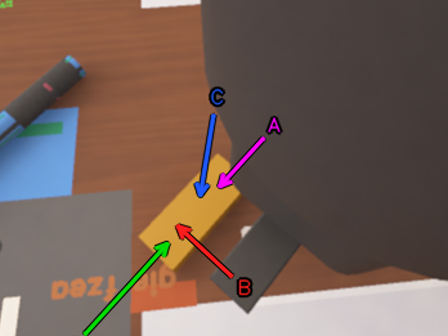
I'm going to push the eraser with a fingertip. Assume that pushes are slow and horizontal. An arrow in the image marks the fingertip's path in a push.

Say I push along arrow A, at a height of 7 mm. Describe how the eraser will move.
It slides along with almost no turn.
